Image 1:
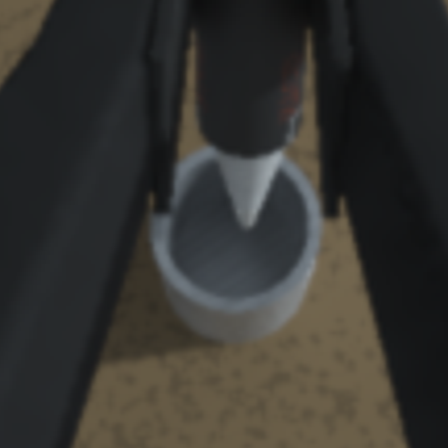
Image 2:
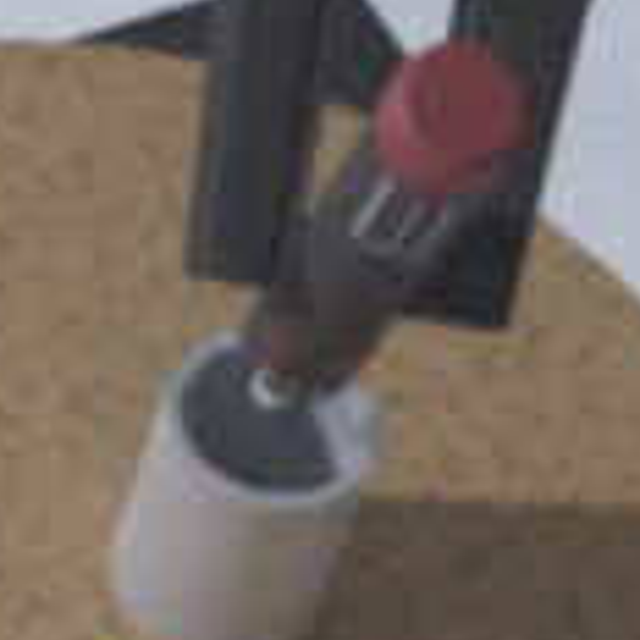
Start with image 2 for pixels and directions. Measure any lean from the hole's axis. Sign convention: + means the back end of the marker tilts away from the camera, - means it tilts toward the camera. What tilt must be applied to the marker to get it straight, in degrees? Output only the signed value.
+21
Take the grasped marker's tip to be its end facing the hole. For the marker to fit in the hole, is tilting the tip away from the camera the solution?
No
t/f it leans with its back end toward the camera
true
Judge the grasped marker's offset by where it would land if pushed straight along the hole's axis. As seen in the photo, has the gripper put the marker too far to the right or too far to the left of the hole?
It has put it too far to the left.
